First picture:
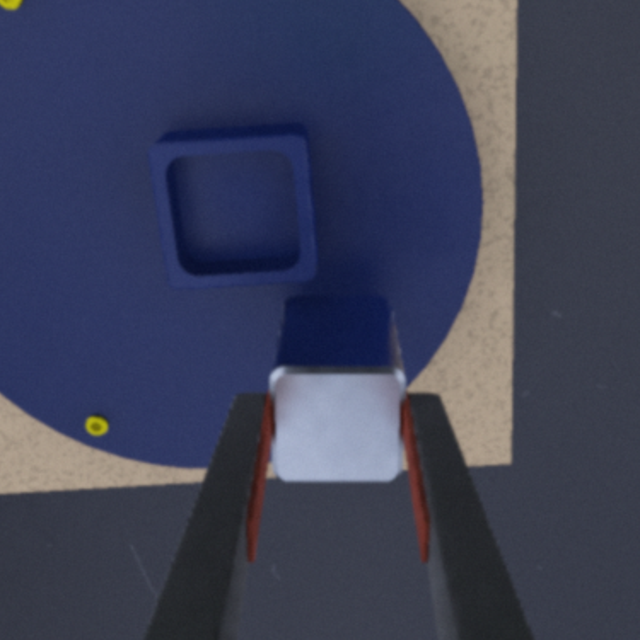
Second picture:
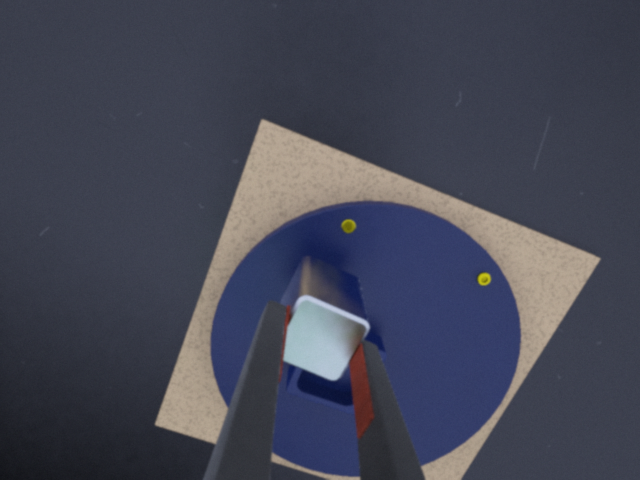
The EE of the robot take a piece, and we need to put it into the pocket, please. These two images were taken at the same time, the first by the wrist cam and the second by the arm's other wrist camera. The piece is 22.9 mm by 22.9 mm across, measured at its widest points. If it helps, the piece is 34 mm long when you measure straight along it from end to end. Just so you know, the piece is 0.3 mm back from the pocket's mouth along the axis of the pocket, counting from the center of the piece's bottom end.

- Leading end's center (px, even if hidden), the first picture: (337, 344)
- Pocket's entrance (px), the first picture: (234, 215)
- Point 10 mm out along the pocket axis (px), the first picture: (227, 230)
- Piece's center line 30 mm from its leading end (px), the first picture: (337, 416)
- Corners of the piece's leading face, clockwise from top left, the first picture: (286, 298), (387, 298), (385, 387), (288, 387)
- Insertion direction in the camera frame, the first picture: [0.00, -0.35, 0.94]
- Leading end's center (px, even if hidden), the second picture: (319, 291)
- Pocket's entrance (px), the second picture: (335, 373)
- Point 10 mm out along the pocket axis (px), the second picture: (336, 389)
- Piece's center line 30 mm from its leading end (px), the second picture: (320, 334)
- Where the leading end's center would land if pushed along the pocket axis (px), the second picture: (319, 291)
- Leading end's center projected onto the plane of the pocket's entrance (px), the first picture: (337, 343)
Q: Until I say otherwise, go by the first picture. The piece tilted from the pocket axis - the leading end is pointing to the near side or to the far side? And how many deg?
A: Far side, 1 deg
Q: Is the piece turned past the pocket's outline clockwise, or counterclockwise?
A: clockwise
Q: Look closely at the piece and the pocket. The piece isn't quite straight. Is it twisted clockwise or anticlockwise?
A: clockwise
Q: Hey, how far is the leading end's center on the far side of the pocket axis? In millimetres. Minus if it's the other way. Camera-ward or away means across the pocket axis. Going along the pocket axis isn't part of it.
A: 24.8
